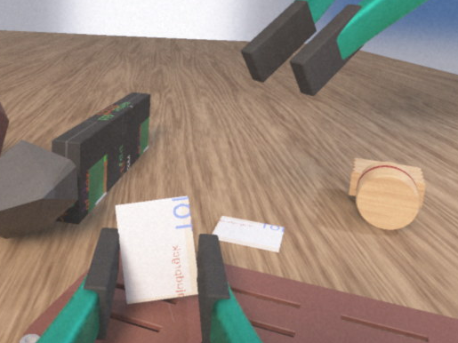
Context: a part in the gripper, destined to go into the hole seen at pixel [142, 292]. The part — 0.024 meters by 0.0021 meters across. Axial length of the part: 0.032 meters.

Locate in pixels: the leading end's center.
[163, 298]

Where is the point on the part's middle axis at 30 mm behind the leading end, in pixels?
[152, 207]

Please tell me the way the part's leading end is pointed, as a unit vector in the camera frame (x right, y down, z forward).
[0.12, 0.99, -0.02]

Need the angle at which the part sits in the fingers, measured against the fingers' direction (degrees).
102°

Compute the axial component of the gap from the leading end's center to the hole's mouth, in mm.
2 mm

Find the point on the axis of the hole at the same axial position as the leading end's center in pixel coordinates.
[142, 286]

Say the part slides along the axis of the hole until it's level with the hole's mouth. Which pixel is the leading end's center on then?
[163, 303]

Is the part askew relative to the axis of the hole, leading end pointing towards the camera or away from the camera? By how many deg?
Towards, 13°

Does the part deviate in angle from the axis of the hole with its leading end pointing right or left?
Right

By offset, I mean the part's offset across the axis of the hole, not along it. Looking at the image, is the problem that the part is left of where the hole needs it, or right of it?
It's right of it.

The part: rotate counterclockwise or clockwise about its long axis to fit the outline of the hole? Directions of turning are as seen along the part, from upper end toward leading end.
Clockwise

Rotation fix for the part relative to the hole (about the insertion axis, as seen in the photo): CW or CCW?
CW

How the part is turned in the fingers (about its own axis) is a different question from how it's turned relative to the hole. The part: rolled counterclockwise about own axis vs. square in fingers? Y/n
Yes

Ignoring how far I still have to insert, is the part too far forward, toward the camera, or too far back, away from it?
It's too far forward.

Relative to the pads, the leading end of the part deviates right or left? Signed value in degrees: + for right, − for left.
10
